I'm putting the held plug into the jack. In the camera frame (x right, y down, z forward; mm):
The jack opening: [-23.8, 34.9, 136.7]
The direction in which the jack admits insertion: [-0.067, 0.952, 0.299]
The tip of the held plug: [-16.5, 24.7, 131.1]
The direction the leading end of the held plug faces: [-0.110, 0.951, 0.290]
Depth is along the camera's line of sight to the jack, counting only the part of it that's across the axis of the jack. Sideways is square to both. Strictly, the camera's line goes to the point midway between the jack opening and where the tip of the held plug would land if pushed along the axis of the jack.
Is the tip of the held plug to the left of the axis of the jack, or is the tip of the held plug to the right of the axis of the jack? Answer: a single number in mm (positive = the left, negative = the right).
-6
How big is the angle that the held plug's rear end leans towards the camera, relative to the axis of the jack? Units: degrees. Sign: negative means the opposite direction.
0
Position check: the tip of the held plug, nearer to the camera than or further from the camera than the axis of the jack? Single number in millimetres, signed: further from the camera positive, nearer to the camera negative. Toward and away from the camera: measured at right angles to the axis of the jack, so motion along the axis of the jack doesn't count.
-3
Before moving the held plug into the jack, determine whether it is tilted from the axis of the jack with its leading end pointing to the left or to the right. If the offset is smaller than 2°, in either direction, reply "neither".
left
